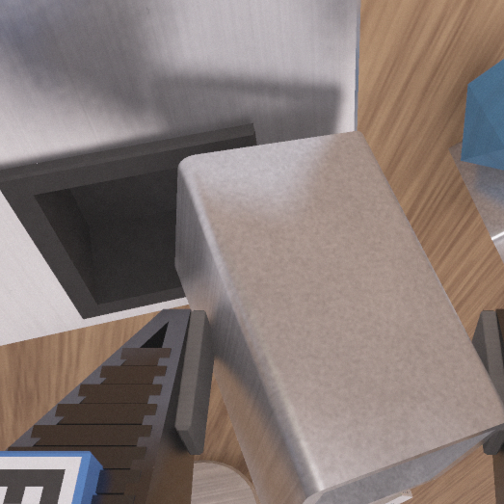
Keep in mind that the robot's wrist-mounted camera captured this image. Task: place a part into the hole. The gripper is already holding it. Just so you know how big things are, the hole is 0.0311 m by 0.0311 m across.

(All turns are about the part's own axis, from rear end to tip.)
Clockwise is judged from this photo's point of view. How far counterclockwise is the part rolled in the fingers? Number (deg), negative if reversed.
-15

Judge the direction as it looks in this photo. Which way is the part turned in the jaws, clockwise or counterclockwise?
clockwise

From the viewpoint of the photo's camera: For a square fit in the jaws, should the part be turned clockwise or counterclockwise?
counterclockwise

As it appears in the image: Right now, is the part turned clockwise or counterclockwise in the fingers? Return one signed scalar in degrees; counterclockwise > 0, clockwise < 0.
-15
